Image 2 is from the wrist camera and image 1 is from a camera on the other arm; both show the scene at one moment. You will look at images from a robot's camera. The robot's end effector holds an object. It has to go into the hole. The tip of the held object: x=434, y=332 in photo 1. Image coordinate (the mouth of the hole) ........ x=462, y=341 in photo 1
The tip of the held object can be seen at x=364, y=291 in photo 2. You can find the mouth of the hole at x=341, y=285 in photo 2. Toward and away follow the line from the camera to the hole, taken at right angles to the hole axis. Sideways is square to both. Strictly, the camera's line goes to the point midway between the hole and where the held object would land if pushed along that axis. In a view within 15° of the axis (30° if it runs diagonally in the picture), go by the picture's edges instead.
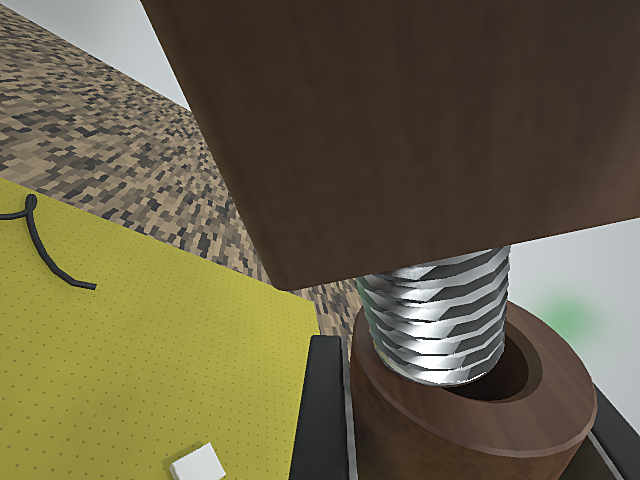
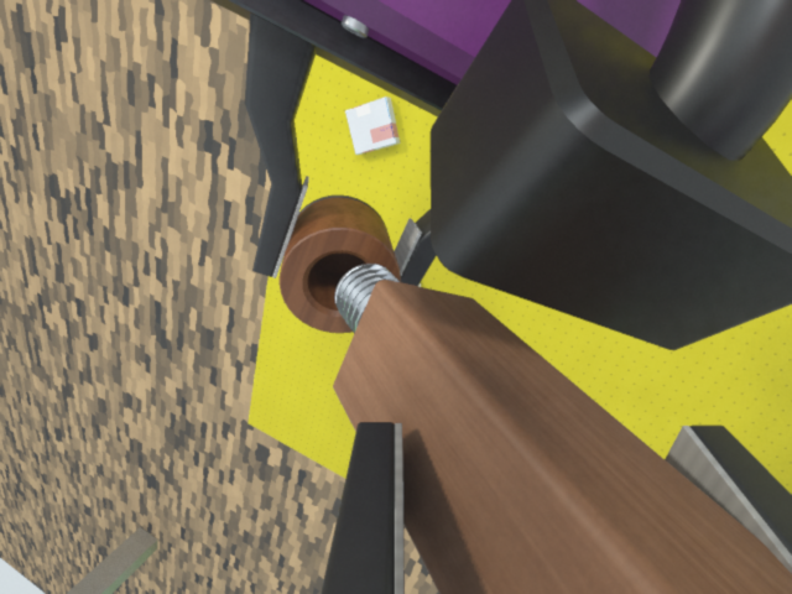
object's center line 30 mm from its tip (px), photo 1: x=405, y=83
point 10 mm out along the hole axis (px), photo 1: x=480, y=280
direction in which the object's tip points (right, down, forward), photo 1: [0.27, 0.80, 0.54]
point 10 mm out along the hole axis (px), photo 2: x=342, y=306
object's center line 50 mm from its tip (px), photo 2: x=491, y=446
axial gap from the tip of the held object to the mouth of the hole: 3 mm
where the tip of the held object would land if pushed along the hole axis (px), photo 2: x=363, y=284
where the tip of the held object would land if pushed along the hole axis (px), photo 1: x=429, y=351
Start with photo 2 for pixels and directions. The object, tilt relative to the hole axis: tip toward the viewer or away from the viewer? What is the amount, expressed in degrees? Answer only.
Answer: toward, 1°
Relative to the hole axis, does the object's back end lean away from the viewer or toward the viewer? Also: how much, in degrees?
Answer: away, 1°
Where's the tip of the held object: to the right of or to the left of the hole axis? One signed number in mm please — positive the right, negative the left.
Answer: 6
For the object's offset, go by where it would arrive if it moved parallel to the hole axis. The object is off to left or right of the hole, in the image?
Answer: Right
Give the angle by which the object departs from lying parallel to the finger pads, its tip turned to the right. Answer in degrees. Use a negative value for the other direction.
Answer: -26
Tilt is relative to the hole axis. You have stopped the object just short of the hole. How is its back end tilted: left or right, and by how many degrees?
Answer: Right, 18°
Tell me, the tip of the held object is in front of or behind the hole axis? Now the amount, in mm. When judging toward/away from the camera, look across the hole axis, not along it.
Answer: 0 mm
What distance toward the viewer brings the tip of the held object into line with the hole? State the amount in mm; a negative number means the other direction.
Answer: 0
